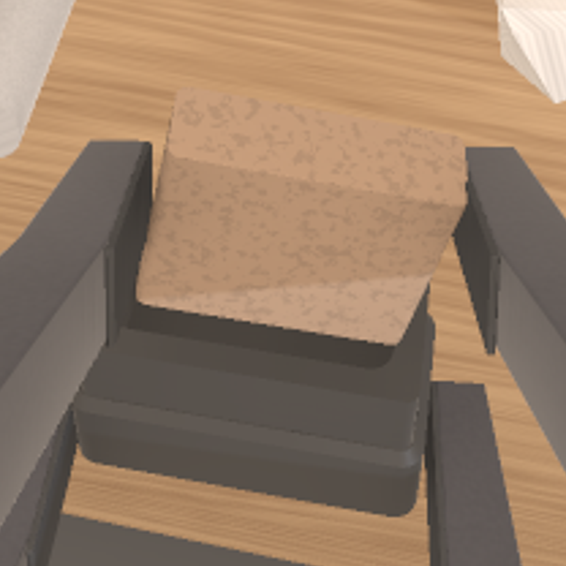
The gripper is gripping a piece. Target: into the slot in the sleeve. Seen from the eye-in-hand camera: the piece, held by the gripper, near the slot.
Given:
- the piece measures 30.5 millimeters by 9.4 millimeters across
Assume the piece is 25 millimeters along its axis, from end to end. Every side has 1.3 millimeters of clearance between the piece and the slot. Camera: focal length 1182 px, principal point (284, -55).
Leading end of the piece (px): (271, 288)
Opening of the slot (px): (257, 304)
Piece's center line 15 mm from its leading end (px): (299, 208)
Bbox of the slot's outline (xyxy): [114, 247, 398, 366]
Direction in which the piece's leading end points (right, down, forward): [-0.20, 0.75, 0.63]
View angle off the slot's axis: 35.2°
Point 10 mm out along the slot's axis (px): (256, 250)
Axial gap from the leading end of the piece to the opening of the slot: 5.5 mm
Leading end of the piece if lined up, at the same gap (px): (256, 275)
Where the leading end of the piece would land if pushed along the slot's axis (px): (271, 317)
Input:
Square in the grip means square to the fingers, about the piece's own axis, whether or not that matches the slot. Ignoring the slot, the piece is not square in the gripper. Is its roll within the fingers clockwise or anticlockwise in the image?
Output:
Clockwise
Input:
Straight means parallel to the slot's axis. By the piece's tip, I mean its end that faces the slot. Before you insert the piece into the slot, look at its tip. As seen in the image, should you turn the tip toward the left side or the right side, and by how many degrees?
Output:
The right side, 11.1 degrees
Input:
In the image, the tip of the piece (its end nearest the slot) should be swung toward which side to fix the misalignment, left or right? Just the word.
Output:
right
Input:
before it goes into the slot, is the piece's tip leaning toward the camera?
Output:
no
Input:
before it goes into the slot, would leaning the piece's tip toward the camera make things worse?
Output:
no
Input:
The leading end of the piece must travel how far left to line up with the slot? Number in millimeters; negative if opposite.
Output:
1.7
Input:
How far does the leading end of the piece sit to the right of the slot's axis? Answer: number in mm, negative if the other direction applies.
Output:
1.7
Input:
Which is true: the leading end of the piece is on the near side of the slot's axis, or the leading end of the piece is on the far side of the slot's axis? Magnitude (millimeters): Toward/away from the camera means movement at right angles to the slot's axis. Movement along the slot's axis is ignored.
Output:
1.8 mm to the near side
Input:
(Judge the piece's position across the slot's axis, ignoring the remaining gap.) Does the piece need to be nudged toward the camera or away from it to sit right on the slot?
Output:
Away from it
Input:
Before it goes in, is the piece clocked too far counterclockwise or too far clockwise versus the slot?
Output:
counterclockwise
